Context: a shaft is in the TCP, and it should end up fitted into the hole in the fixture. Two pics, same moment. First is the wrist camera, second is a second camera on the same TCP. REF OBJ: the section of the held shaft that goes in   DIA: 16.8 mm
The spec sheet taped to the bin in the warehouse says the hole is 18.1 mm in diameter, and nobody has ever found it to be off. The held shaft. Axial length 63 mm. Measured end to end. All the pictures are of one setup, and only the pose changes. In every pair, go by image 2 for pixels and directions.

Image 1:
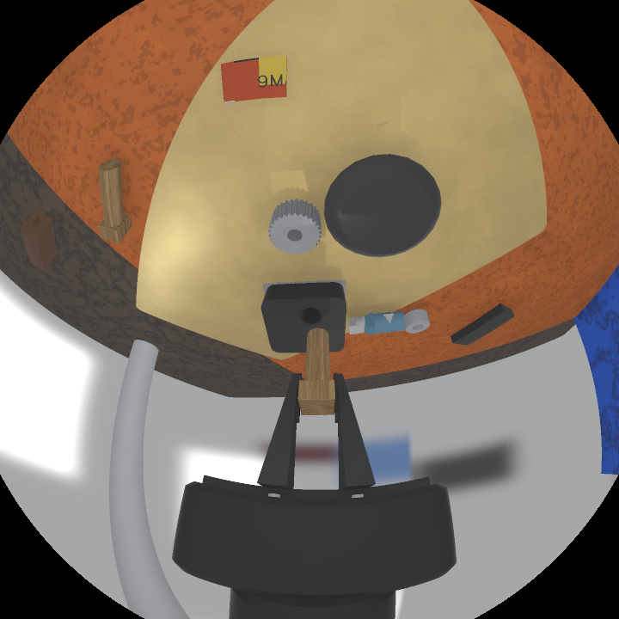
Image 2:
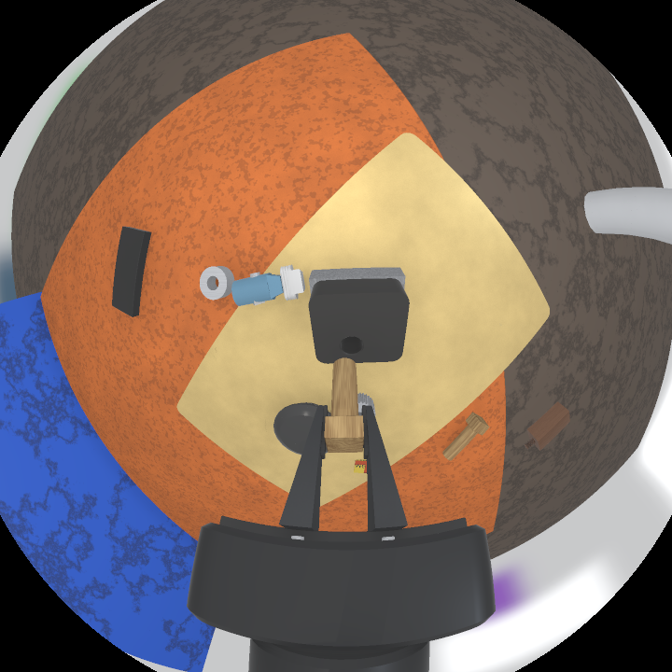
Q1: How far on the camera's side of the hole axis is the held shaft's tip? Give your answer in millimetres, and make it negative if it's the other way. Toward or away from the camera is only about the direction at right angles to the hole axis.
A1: 1
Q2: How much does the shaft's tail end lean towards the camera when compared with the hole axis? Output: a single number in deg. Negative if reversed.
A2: -0.9
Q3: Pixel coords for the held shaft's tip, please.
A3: (344, 366)
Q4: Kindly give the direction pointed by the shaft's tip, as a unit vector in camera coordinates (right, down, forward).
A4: [0.02, -0.61, 0.79]

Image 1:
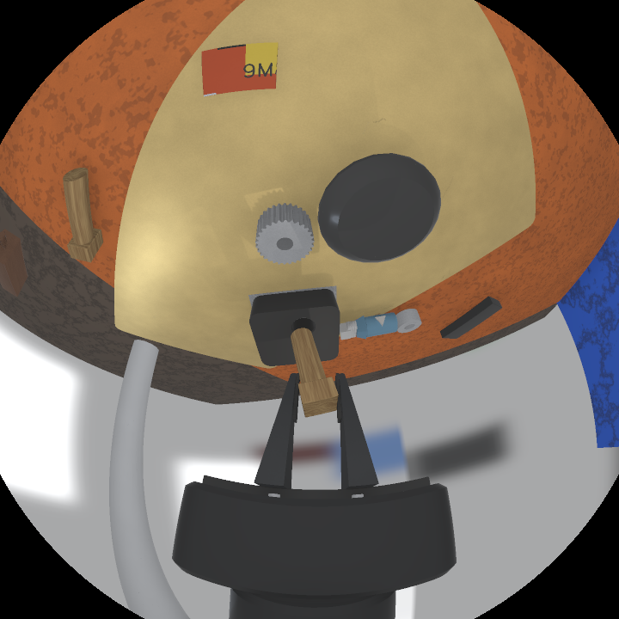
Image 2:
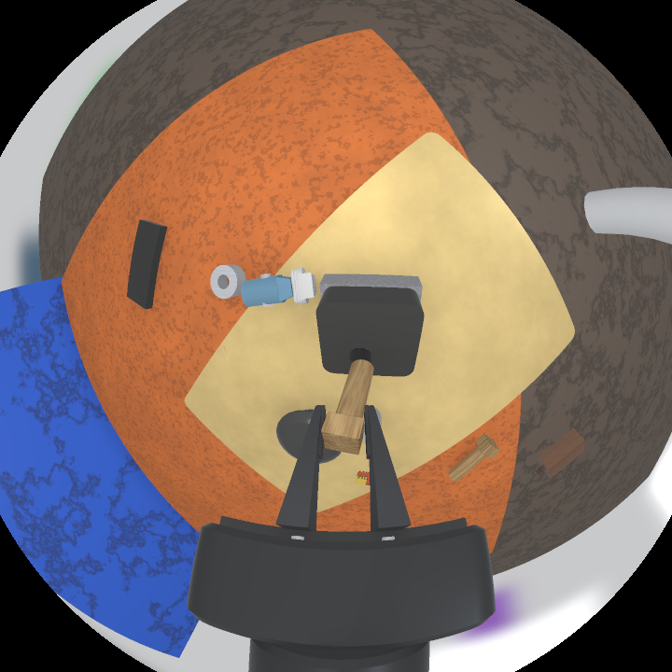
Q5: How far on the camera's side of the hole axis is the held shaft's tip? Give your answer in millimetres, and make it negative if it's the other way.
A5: -1
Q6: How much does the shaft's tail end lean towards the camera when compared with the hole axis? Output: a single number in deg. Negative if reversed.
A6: 0.1
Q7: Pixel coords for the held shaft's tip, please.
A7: (362, 368)
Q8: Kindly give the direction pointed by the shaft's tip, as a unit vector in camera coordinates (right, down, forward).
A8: [0.26, -0.58, 0.77]

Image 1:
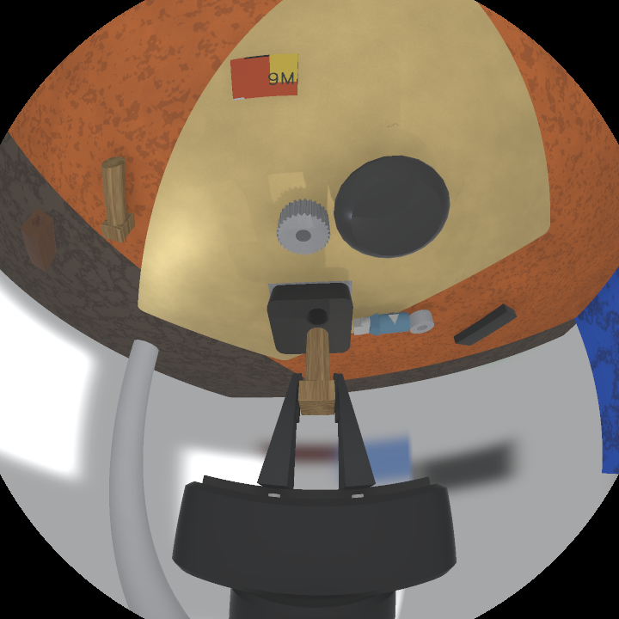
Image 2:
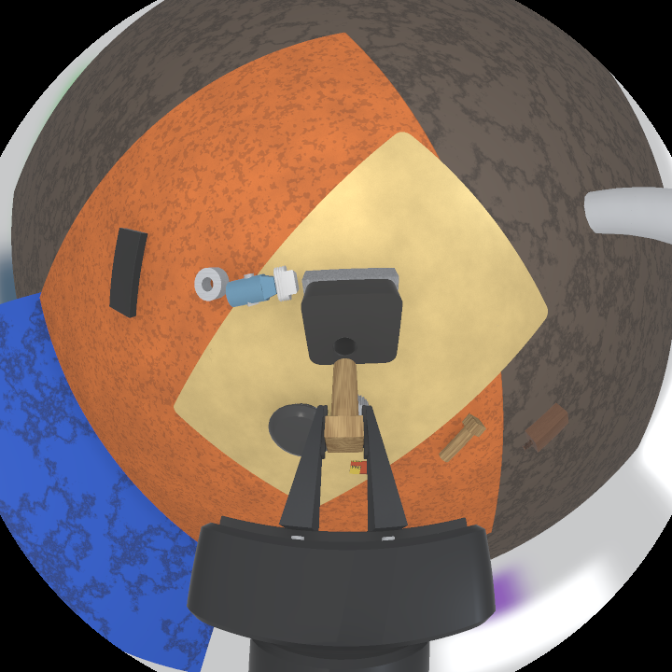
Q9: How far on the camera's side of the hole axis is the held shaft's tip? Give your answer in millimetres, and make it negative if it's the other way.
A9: 0
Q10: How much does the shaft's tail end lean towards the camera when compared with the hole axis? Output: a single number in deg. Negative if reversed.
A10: 0.0
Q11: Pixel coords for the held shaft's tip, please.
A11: (344, 366)
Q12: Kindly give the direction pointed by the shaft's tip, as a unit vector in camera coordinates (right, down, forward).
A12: [0.03, -0.60, 0.80]

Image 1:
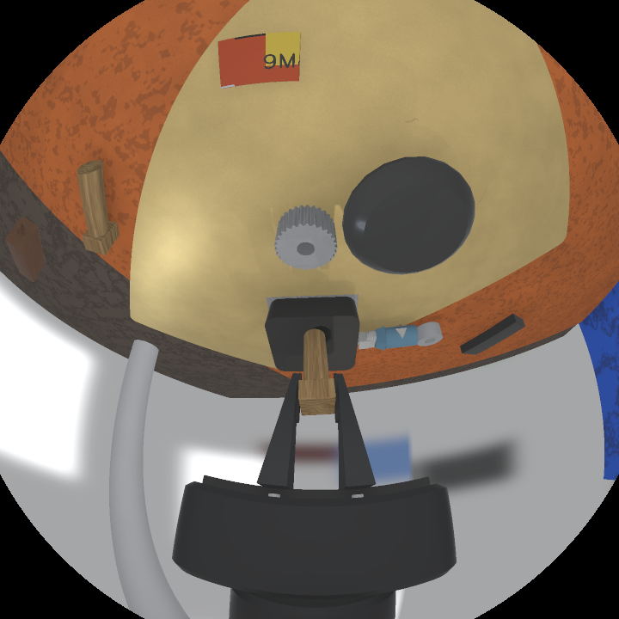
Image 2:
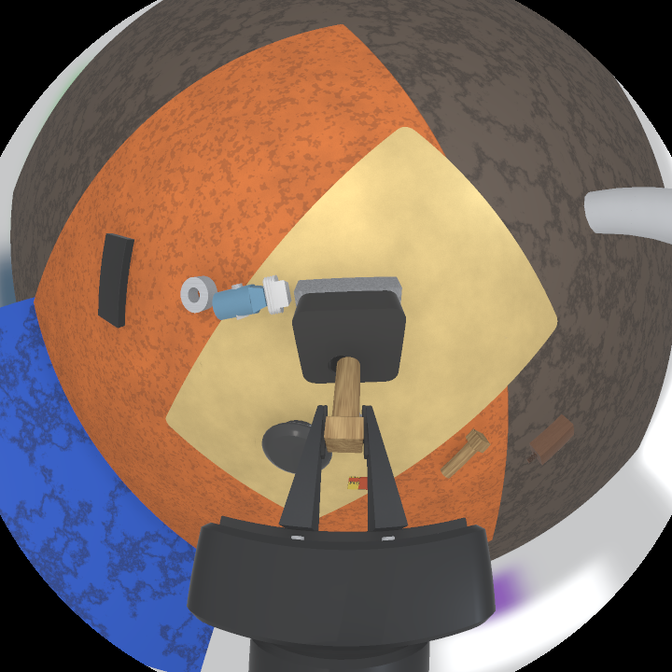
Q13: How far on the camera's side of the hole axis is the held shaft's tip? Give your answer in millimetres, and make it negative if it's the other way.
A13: 1
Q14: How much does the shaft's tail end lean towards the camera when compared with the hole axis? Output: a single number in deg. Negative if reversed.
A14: -2.7
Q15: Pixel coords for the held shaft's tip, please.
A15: (348, 365)
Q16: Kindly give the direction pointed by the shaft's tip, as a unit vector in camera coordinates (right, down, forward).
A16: [0.07, -0.64, 0.77]

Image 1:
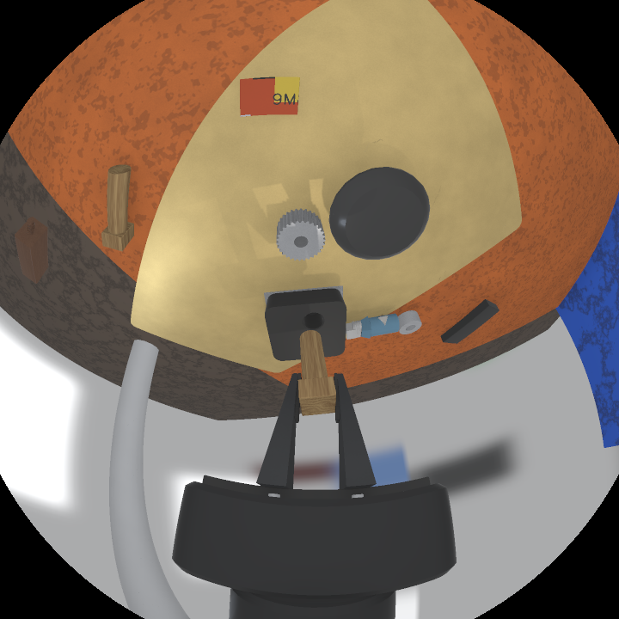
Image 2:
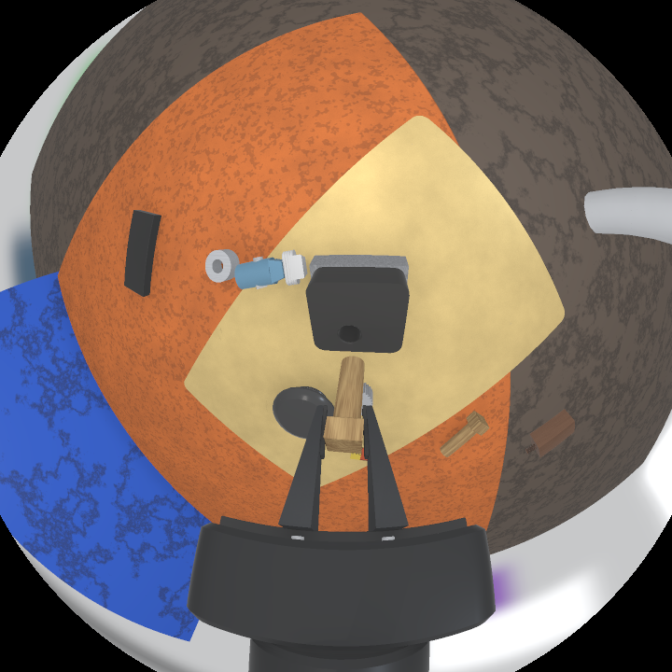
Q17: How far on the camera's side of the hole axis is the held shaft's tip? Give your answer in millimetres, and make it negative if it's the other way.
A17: -3
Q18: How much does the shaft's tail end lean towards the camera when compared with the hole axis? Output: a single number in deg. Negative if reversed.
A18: 0.0
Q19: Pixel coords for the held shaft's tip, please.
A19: (352, 364)
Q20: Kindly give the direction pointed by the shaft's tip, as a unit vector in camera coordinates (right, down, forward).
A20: [0.13, -0.66, 0.74]
